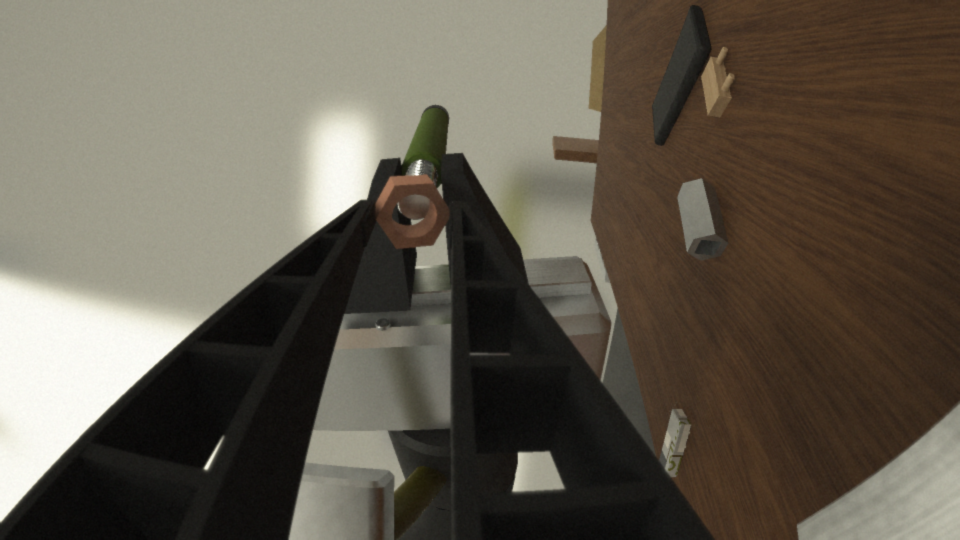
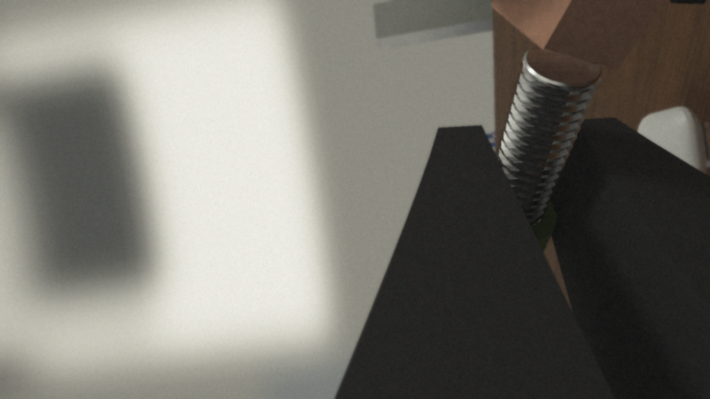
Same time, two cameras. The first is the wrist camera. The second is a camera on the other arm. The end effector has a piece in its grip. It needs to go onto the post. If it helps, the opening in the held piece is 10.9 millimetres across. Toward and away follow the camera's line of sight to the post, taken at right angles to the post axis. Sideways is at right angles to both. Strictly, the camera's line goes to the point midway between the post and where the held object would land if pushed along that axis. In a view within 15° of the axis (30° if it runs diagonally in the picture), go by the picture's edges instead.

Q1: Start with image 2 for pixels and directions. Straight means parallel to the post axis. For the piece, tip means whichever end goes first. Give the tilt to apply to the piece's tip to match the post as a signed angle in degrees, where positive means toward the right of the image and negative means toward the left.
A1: +12°
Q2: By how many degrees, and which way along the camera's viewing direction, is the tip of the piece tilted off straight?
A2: 8° toward the camera
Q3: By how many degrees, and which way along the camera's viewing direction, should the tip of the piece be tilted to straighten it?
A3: 8° away from the camera
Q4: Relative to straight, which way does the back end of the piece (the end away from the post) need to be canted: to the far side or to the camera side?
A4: Camera side
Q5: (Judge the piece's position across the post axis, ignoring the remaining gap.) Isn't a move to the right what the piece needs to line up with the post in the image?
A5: Yes
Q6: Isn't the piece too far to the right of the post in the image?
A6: No
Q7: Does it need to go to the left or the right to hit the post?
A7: right
